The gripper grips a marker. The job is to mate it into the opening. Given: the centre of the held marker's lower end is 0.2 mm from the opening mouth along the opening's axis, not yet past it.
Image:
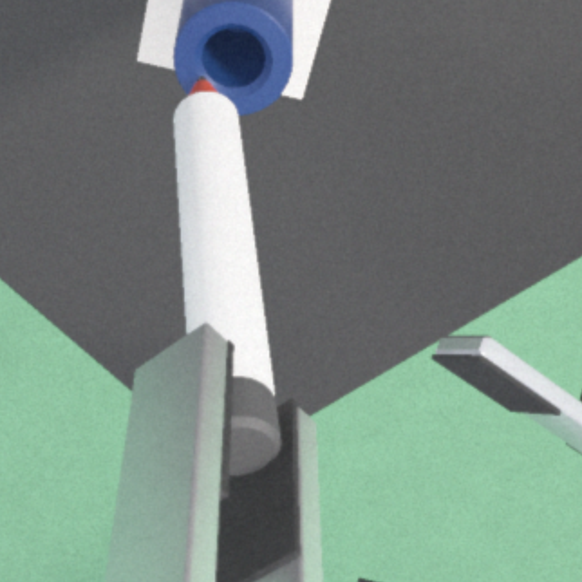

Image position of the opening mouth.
(233, 61)
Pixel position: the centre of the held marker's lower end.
(201, 78)
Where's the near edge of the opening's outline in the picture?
(237, 31)
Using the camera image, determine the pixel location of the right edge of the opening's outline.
(264, 65)
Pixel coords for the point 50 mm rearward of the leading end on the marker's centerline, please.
(217, 240)
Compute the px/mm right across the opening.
5.3
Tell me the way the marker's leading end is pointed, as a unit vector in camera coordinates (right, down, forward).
[-0.09, -0.71, 0.70]
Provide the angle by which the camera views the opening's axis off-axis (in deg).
25 deg
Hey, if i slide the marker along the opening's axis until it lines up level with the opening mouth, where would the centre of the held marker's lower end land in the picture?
(202, 77)
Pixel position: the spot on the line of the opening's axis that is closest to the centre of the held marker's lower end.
(233, 62)
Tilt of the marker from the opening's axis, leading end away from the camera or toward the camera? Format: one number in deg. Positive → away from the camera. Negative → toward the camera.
-4
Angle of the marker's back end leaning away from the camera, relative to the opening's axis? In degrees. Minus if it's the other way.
4
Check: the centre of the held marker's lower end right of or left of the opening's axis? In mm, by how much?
Left, 6 mm
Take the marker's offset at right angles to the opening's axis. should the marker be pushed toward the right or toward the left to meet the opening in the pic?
toward the right
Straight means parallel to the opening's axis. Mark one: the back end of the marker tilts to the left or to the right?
right
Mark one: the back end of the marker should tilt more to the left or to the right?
left
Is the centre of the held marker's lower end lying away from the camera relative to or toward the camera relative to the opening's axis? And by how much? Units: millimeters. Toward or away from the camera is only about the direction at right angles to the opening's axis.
Away, 4 mm
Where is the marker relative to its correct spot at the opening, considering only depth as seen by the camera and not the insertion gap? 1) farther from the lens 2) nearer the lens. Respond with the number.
1
